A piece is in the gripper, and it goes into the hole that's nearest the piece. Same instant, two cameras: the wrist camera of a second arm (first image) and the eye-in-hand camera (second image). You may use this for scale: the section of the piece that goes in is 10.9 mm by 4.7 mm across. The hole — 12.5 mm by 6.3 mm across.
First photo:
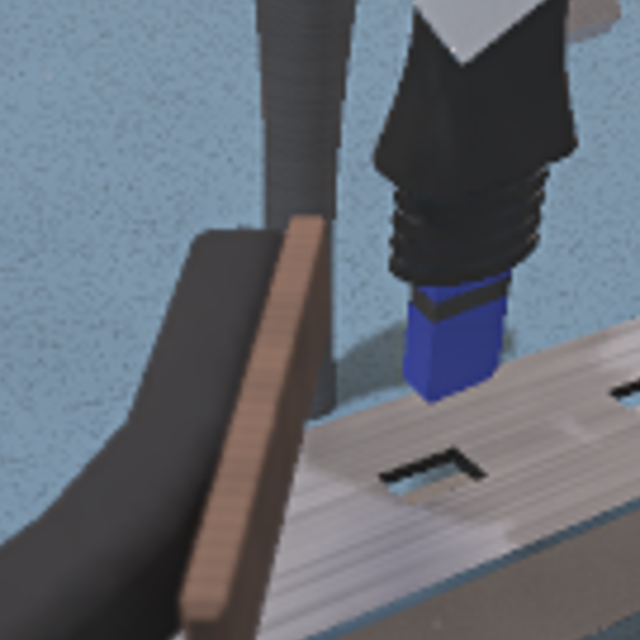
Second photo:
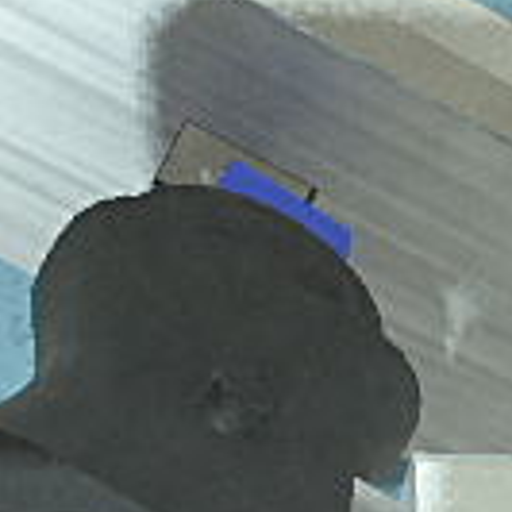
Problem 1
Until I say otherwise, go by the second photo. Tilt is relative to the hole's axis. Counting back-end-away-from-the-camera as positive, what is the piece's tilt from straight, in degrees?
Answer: -3 degrees
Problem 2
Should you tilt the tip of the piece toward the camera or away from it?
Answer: toward
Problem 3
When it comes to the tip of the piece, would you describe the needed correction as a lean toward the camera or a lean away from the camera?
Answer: Toward
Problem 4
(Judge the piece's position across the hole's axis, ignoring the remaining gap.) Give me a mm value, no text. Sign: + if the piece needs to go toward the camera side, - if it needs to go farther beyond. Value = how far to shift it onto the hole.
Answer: -1
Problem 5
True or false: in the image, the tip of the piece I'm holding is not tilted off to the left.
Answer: True
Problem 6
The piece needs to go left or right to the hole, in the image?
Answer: Left
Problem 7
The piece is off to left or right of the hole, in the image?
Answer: Right
